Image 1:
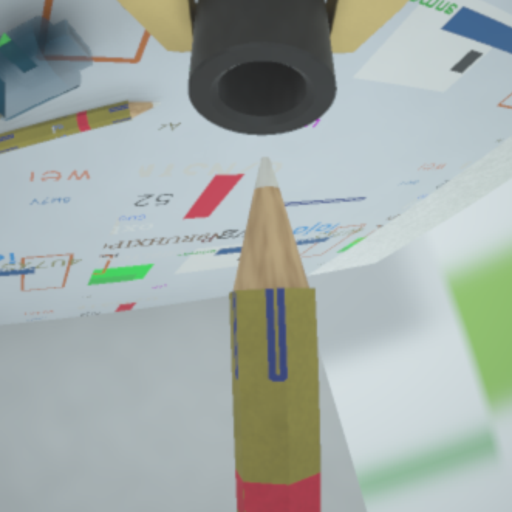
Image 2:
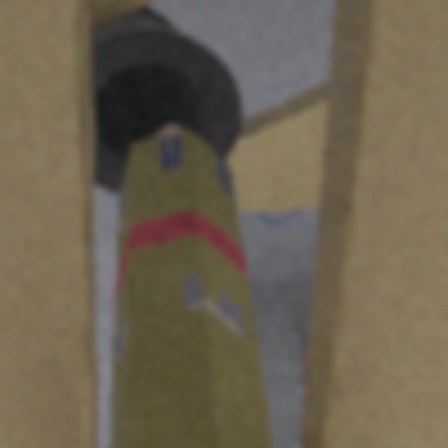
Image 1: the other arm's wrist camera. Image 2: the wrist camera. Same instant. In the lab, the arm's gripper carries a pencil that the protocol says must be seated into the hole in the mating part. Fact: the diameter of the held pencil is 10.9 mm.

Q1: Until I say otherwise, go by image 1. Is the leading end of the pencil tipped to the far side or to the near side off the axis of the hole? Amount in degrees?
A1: Near side, 12°

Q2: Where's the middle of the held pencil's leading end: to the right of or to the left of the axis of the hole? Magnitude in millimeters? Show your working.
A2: Leading end at (265, 158), hole at (262, 96)
Gap along the axis ≈ 10.3 mm
Pushed straight in, it lands at (264, 94)
Its miss has a component of 2.3 px right
Scale that way ≈ 7.13 px/mm
Offset = 2.3 / 7.13 = 0.3 mm
=> Right, 0.3 mm

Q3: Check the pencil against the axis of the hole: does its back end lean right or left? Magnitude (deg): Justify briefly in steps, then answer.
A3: Leading end at (265, 158)
30 mm back along its center line: (274, 397)
If it were straight, that would be at (265, 402)
The difference has a component of 9.8 px right
At about 8.75 px/mm, that's 9.8 / 8.75 = 1.1 mm
Its back end leans asin(1.1 / 30) = 2° that way, so its leading end points left
=> Right, 2°

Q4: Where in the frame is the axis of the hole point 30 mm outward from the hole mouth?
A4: (263, 311)

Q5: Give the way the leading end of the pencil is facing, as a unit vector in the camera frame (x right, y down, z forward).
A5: [-0.03, -0.97, 0.24]

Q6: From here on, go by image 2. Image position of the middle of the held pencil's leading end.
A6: (172, 130)

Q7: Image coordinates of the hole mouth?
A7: (150, 115)

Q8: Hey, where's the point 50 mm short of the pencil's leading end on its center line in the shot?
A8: (182, 316)

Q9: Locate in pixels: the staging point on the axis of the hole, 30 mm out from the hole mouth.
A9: (205, 162)

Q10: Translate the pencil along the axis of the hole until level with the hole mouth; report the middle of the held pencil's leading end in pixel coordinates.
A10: (155, 116)
